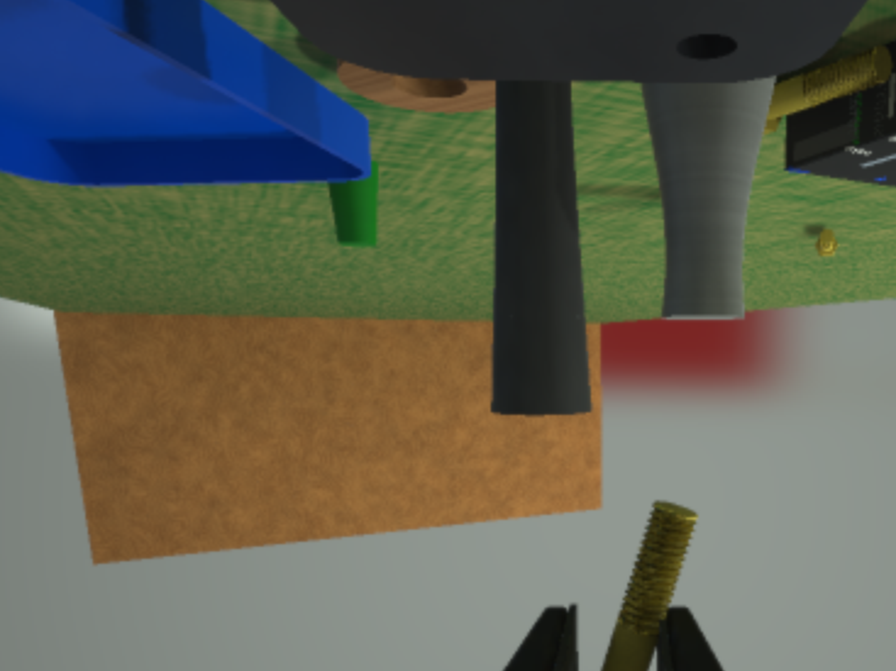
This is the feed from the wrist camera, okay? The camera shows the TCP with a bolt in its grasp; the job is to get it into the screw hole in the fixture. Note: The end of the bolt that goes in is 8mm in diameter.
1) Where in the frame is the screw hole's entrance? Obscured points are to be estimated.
(706, 47)
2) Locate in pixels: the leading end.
(676, 508)
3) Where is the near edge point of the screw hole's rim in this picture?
(707, 33)
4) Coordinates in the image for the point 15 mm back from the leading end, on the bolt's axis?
(649, 592)
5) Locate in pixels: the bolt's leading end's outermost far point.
(676, 504)
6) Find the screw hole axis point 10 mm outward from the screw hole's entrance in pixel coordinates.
(705, 127)
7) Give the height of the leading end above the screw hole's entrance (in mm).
65
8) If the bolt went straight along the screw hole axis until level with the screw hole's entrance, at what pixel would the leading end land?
(681, 69)
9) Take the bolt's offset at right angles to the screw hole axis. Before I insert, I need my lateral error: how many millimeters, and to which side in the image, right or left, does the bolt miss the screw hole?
3 mm, left
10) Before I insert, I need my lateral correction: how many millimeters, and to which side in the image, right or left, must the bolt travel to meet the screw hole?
3 mm, right
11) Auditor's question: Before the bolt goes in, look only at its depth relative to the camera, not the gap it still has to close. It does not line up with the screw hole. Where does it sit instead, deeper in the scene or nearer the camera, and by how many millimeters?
Deeper in the scene, 7 mm
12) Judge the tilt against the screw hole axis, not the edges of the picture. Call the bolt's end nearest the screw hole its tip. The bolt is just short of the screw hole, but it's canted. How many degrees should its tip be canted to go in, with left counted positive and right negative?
+17°
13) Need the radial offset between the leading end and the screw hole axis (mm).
8
